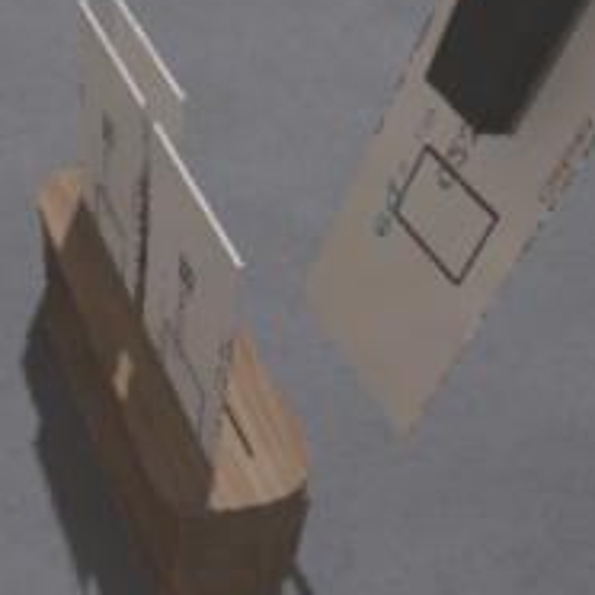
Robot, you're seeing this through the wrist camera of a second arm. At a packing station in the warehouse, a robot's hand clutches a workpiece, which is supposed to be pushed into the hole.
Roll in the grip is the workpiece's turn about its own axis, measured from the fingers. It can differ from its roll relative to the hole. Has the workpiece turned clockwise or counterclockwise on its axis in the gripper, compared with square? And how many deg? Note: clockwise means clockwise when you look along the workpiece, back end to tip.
Counterclockwise, 3°

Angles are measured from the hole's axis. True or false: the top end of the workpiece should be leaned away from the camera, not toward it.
False

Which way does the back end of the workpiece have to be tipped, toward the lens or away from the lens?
Toward the lens

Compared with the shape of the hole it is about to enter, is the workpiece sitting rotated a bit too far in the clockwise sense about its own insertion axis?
No

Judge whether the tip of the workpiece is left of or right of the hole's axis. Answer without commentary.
Right

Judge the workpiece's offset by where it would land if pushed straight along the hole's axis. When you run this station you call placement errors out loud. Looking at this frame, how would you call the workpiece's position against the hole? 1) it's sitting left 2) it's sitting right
2

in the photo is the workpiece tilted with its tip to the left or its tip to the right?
left
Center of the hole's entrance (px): (213, 381)
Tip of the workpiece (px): (350, 361)
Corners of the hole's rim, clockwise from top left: (177, 316), (182, 315), (253, 454), (248, 455)
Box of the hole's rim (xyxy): [177, 315, 253, 455]
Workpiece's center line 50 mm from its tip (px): (461, 156)
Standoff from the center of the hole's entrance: 7 mm
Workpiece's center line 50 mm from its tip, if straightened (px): (404, 158)
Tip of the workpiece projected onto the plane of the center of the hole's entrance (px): (344, 384)
